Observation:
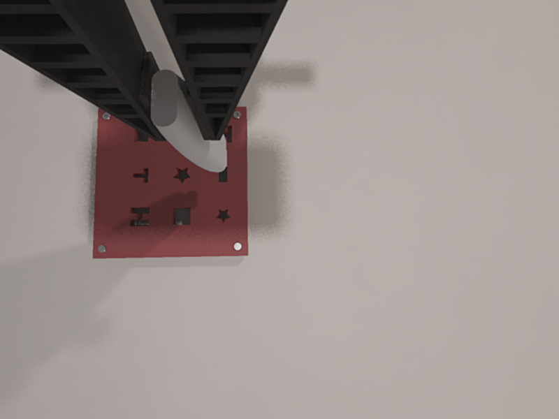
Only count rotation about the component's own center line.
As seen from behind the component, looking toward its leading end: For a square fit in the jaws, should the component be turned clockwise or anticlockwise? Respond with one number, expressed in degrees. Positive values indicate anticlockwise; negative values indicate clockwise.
0
